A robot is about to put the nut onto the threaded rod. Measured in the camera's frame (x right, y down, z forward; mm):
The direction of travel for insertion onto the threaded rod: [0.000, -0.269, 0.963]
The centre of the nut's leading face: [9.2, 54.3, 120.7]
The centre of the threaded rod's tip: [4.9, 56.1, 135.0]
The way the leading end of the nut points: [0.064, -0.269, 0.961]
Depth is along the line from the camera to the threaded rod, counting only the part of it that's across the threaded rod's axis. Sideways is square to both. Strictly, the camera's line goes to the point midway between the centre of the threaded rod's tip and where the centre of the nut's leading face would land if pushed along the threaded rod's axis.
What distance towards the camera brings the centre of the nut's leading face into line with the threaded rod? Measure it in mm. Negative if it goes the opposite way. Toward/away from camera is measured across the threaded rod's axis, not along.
-5.2
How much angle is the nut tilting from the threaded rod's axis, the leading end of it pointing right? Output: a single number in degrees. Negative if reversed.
3.6
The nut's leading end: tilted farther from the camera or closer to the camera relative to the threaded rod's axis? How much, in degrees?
farther, 0.3°
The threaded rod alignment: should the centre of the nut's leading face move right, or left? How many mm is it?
left, 4.7 mm
